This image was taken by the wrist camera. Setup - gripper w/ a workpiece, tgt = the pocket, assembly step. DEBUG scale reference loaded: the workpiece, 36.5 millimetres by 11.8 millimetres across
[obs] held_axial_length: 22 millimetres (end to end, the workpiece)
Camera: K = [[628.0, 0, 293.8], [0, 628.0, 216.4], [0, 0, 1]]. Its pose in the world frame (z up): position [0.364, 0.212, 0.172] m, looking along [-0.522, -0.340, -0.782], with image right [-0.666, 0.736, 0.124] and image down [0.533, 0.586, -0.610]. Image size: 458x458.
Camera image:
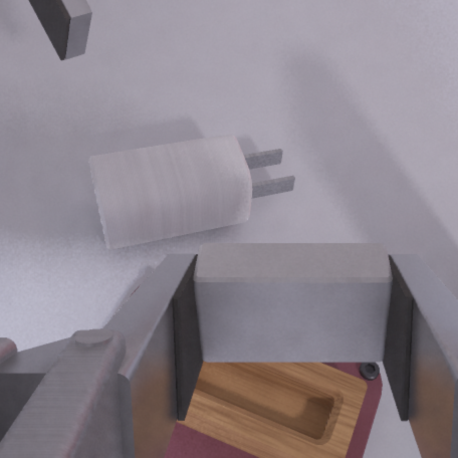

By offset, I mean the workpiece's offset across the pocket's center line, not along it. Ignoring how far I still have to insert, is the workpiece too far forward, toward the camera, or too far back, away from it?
It's too far forward.
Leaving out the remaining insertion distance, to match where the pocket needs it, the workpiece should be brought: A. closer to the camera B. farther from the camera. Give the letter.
B
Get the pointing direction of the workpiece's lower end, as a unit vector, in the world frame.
[0.15, 0.29, -0.94]
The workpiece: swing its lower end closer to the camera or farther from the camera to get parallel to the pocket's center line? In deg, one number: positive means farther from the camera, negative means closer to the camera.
17
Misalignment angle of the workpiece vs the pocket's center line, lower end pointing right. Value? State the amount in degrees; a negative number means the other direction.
10
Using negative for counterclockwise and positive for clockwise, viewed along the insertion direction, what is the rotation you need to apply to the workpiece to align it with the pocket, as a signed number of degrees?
+20°
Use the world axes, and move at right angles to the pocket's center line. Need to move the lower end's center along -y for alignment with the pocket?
Yes
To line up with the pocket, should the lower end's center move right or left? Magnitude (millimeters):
Left, 4 mm
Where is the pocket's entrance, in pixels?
x=263, y=388
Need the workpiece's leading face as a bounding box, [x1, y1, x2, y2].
[205, 325, 380, 361]
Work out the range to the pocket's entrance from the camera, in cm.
17.0 cm
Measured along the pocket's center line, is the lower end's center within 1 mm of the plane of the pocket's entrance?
No
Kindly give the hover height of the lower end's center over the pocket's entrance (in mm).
38 mm
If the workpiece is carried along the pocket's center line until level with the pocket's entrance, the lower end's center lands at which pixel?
x=274, y=410
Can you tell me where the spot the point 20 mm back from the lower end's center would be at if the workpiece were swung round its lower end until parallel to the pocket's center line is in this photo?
x=306, y=293
